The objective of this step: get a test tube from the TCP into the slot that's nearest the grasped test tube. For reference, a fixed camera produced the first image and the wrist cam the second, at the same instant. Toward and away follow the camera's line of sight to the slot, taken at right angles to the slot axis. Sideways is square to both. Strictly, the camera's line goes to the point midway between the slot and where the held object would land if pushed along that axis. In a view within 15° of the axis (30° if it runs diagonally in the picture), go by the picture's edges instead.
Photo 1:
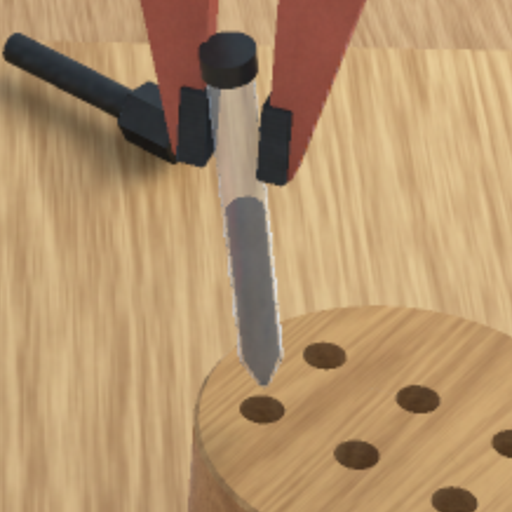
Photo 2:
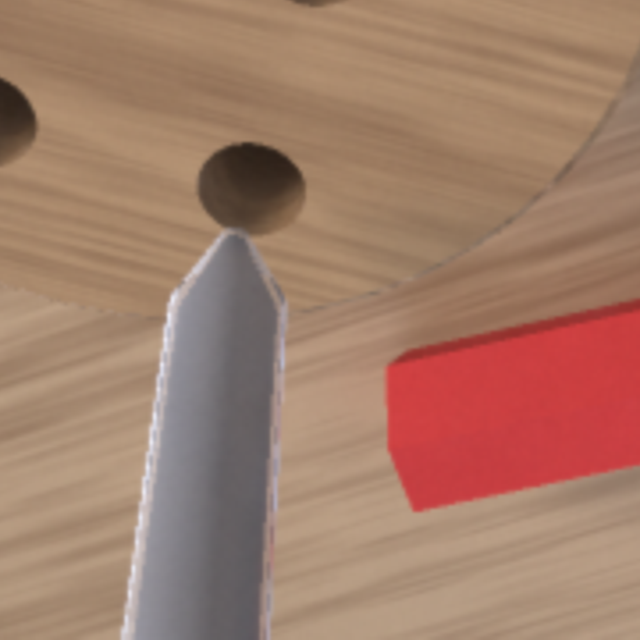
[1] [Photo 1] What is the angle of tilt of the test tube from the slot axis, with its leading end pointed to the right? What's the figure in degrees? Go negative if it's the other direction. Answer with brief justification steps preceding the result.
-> Leading end at (264, 384)
50 mm back along its center line: (245, 218)
If it were straight, that would be at (280, 201)
The difference has a component of 32.7 px to the left
At about 4.62 px/mm, that's 32.7 / 4.62 = 7.1 mm
Its back end leans asin(7.1 / 50) = 8° that way, so its leading end points to the right
=> +8
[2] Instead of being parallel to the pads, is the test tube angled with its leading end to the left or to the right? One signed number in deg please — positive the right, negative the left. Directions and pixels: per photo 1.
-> +6
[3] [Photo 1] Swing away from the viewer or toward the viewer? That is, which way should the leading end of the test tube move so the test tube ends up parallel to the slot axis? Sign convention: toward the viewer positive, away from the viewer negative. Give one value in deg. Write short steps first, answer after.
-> Leading end at (264, 384)
50 mm back along its center line: (245, 218)
If it were straight, that would be at (280, 201)
The difference has a component of 16.5 px toward the viewer
At about 2.65 px/mm, that's 16.5 / 2.65 = 6.2 mm
Its back end leans asin(6.2 / 50) = 7° that way, so its leading end points away from the viewer
=> +7
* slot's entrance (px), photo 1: (262, 409)
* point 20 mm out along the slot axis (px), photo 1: (268, 339)
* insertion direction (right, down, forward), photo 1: [-0.05, 0.70, 0.71]
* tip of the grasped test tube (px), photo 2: (234, 237)
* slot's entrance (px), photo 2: (251, 189)
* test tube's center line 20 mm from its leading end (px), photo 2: (218, 412)
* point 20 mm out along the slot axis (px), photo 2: (198, 331)
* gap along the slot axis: 7.3 mm
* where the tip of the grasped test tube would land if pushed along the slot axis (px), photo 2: (252, 189)
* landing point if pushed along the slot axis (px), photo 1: (262, 409)
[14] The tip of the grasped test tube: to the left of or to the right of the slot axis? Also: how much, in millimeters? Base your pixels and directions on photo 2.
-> 0.1 mm right
